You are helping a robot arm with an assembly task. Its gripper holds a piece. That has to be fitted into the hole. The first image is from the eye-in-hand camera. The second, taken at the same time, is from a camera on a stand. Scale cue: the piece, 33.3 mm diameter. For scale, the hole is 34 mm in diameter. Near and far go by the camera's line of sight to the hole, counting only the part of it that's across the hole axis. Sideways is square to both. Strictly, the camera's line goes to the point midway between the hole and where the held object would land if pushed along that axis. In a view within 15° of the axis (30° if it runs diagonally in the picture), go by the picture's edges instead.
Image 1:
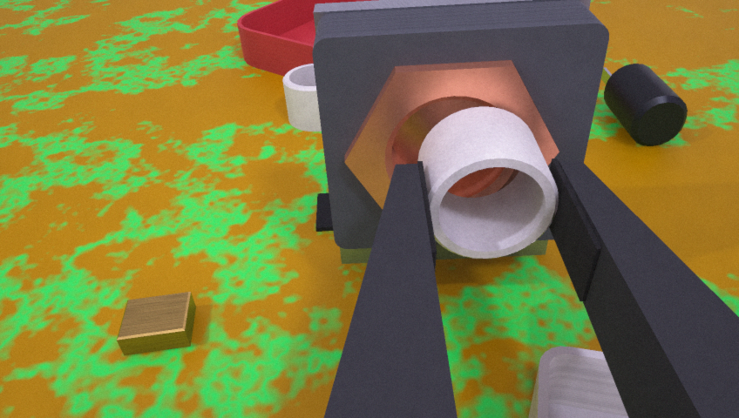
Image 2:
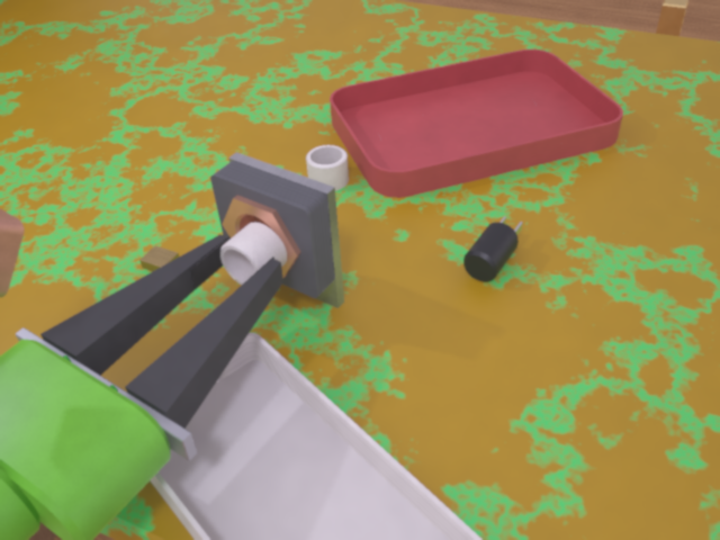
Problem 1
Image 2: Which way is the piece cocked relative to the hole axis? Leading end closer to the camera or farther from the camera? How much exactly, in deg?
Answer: closer, 0.1 degrees

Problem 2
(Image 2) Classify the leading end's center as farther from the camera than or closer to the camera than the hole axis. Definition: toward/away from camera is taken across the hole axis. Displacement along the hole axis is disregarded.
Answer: closer

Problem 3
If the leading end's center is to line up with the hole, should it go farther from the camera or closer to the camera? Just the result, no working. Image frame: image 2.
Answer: farther

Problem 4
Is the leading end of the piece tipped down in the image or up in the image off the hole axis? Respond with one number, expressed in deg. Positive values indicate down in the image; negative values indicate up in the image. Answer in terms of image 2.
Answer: 0.2

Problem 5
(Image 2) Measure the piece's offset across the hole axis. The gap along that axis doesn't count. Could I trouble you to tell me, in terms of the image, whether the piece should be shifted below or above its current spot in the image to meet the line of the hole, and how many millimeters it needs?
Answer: Above, 5.6 mm

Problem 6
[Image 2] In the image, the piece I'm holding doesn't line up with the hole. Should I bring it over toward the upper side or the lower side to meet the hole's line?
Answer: upper
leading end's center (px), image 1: [476, 159]
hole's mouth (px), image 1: [451, 157]
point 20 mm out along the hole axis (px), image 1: [461, 198]
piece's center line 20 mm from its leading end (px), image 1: [488, 201]
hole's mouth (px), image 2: [258, 239]
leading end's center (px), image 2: [265, 245]
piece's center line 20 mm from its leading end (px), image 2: [244, 263]
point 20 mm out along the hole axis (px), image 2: [237, 257]
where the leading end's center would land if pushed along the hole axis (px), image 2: [267, 243]
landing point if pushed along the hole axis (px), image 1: [476, 157]
